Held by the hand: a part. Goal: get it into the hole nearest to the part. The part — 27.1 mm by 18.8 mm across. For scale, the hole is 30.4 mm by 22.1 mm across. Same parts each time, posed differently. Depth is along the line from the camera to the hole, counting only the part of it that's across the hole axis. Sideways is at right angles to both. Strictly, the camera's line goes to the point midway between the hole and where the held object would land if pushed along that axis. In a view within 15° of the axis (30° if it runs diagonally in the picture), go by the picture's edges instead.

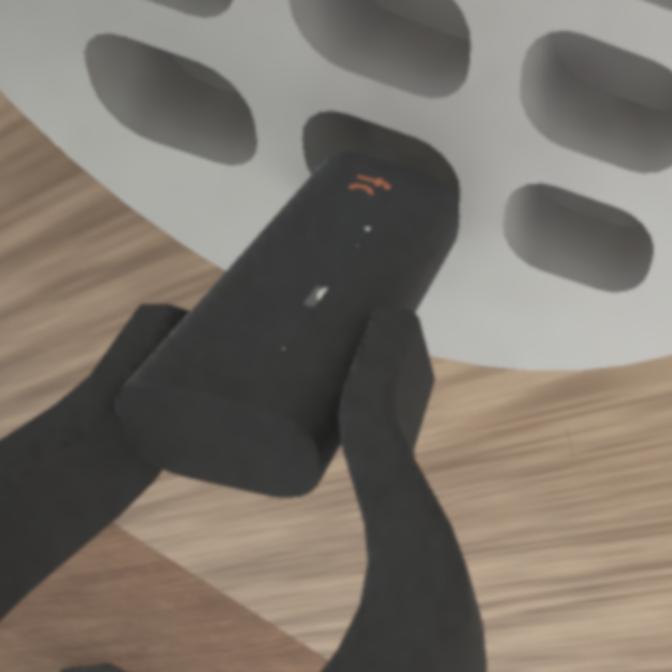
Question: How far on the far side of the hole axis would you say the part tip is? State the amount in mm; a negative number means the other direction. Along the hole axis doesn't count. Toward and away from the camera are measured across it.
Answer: +3.7
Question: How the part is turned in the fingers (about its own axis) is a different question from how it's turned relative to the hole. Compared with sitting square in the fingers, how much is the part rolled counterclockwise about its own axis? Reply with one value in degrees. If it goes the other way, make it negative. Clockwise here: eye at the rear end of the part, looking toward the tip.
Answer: -13
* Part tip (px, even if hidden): (391, 203)
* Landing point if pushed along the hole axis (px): (394, 198)

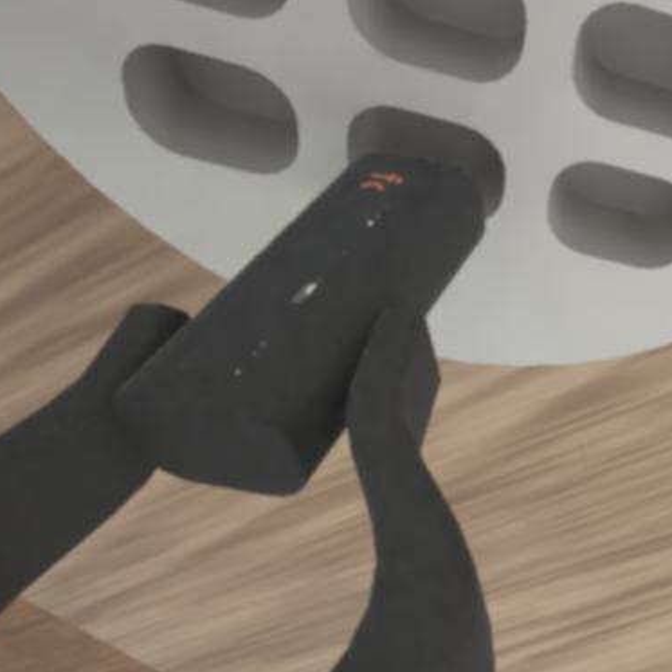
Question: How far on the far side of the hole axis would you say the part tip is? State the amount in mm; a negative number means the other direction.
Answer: +3.4
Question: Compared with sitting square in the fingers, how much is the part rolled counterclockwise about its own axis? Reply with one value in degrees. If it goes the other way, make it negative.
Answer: 0
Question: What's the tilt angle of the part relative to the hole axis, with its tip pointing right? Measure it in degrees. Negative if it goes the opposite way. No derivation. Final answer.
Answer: +9
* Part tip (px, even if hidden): (419, 200)
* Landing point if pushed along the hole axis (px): (426, 184)

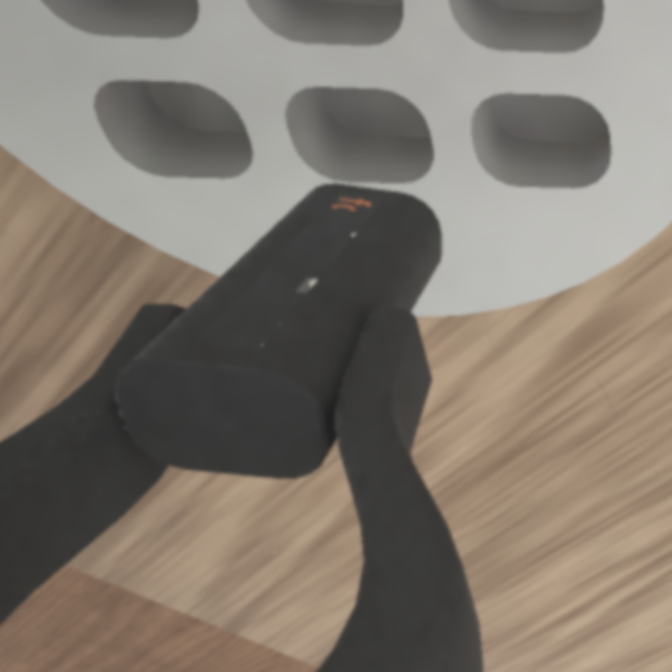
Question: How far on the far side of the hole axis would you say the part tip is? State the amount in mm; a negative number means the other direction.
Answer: +0.3
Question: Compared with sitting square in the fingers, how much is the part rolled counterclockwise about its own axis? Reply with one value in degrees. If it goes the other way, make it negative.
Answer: -6
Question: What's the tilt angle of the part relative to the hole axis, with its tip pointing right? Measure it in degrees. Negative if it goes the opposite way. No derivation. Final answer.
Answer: +7
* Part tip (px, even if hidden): (374, 232)
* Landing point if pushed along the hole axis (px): (405, 163)

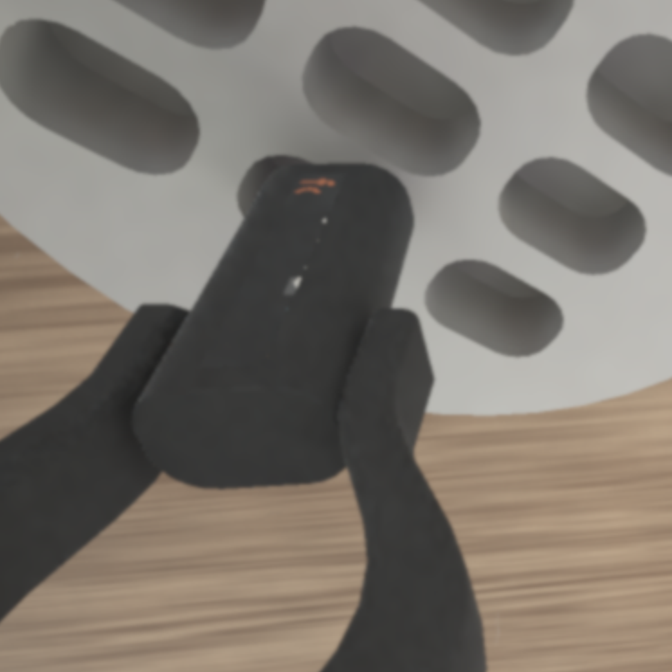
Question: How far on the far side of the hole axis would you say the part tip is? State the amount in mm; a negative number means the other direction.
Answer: -5.6
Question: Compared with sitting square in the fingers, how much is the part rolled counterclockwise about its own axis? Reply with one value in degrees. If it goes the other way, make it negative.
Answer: 0
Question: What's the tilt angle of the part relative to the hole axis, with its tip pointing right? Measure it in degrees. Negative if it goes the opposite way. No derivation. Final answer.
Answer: +2
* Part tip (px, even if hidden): (341, 207)
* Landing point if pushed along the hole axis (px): (342, 203)

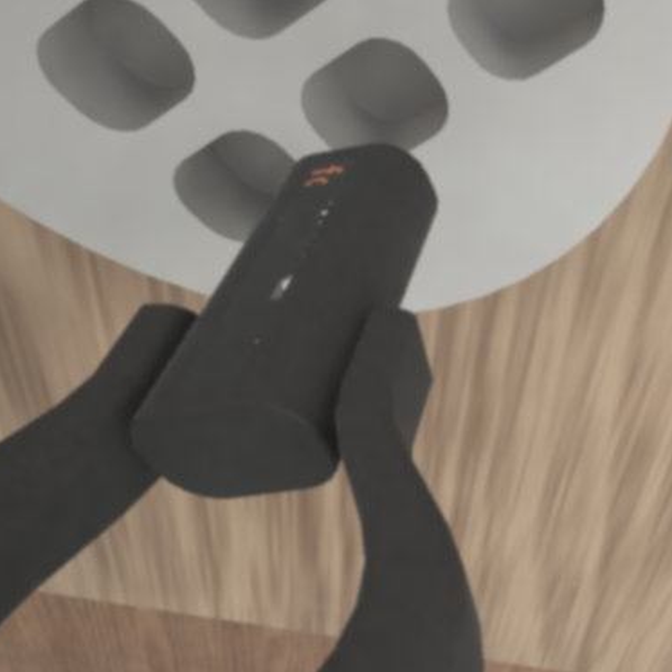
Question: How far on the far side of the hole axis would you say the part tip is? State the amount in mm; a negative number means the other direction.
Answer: +3.5
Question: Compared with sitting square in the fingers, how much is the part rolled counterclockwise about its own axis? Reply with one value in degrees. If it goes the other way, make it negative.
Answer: +13
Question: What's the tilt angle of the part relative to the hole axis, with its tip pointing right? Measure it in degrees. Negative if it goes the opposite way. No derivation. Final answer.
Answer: -1
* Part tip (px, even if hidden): (366, 191)
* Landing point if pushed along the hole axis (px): (396, 136)

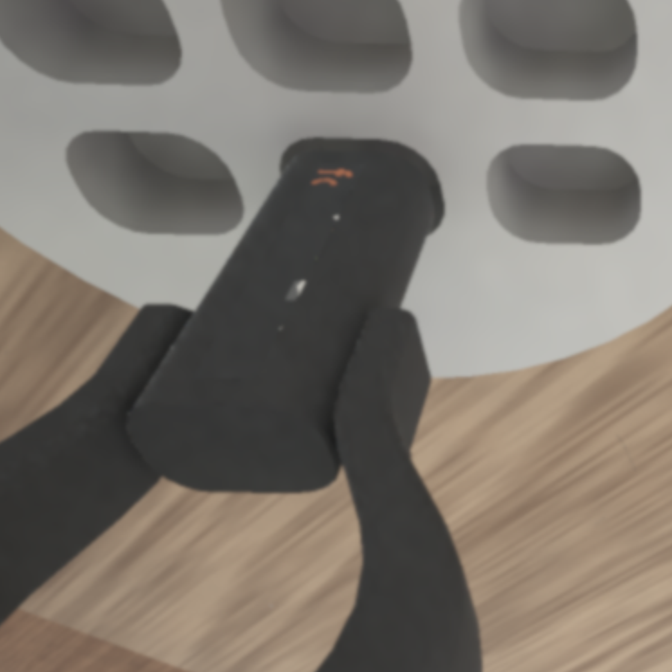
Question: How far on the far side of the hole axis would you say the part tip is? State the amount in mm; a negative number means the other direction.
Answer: 0.0
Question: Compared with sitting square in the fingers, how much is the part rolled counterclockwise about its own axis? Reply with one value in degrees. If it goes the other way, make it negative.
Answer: 0
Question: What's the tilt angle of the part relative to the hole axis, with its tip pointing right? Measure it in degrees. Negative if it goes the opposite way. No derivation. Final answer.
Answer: 0
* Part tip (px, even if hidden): (362, 194)
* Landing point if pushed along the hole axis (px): (364, 191)

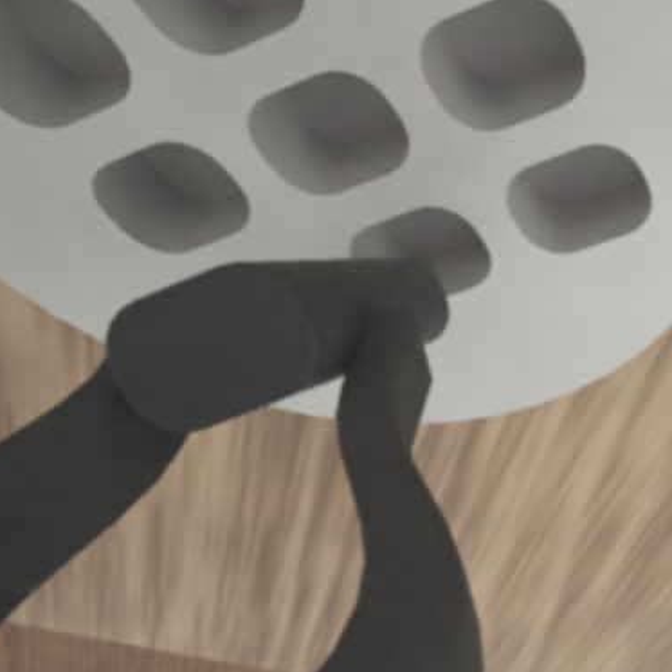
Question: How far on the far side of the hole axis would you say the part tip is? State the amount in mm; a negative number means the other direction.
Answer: +3.8
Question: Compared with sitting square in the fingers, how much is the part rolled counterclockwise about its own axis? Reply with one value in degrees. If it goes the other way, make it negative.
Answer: +23
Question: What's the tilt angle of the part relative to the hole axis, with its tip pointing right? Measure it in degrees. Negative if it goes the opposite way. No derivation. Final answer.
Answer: +15
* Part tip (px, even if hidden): (384, 312)
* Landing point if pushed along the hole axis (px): (402, 265)

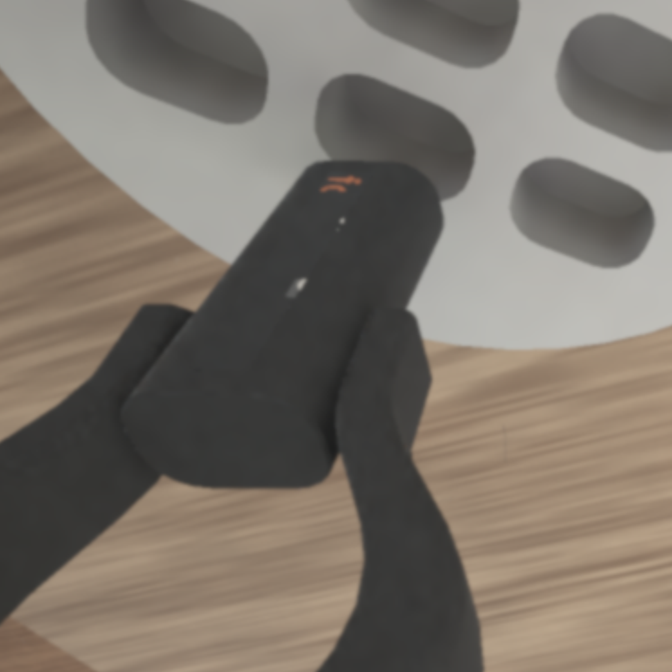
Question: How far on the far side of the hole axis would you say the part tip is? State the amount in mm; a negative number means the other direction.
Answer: +8.8
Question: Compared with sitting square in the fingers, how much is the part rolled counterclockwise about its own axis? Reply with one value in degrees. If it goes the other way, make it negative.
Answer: +2
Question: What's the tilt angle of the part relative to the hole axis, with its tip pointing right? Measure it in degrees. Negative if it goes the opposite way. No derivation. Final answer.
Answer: +2
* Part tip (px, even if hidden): (373, 204)
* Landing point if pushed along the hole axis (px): (386, 178)
